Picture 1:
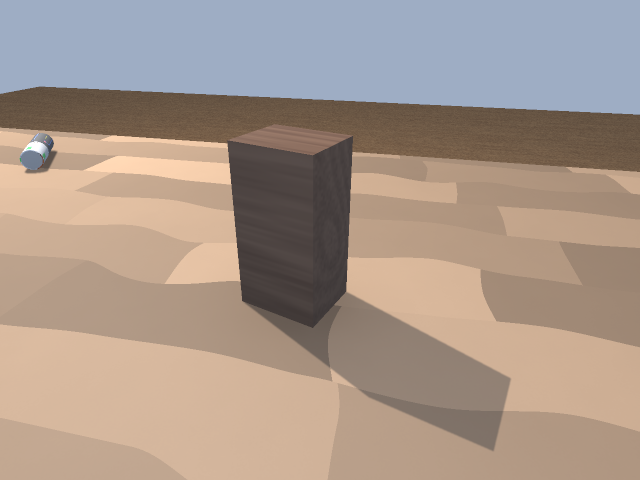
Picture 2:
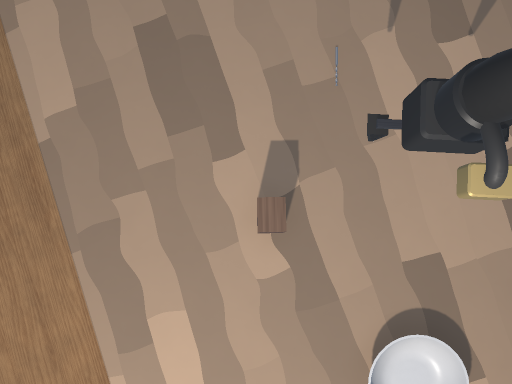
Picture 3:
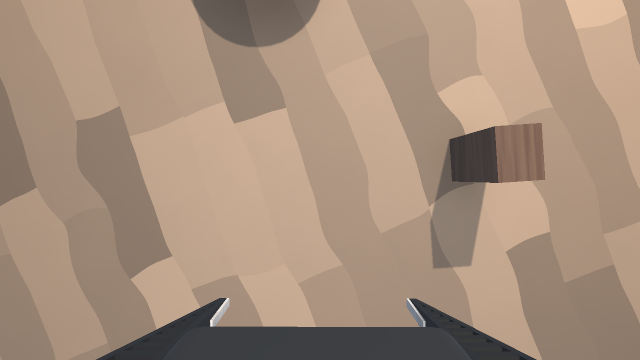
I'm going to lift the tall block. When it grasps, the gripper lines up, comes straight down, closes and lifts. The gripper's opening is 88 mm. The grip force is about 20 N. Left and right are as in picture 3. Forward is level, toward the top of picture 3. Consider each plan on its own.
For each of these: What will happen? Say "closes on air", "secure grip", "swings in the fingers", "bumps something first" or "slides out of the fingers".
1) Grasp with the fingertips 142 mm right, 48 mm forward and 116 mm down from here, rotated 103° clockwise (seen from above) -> bumps something first
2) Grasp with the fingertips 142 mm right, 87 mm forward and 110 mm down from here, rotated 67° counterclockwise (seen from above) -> secure grip
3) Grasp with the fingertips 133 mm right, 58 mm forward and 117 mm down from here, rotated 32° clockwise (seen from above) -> slides out of the fingers
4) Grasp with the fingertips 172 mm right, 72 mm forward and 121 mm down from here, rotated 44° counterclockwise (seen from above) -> slides out of the fingers
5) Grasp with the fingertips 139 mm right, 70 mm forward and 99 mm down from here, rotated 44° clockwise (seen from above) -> slides out of the fingers
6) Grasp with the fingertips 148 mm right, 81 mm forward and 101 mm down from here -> secure grip
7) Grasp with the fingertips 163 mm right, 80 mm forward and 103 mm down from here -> secure grip
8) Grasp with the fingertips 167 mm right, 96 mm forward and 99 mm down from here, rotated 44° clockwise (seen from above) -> slides out of the fingers
